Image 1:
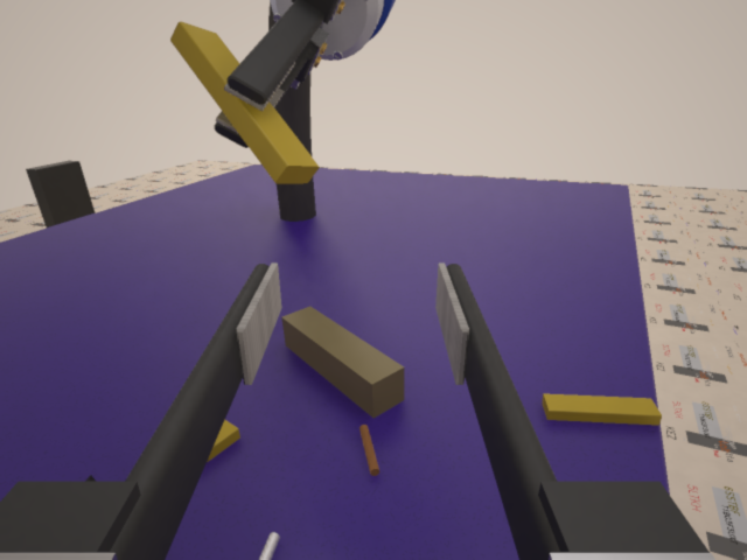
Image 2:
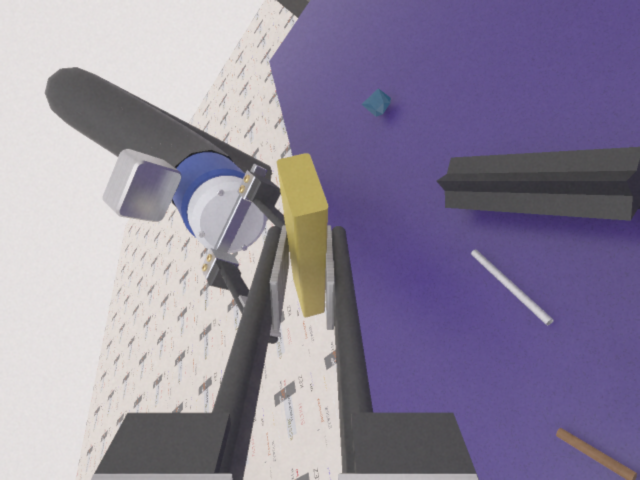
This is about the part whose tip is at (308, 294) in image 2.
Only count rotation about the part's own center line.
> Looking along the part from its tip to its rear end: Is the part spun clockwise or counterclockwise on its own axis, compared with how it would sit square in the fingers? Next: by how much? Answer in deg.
16° clockwise
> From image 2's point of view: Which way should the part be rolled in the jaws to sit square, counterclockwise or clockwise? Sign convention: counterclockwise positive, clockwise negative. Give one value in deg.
-16
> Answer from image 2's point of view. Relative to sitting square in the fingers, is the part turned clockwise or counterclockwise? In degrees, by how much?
16° counterclockwise
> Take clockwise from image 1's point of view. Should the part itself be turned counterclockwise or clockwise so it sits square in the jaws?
counterclockwise
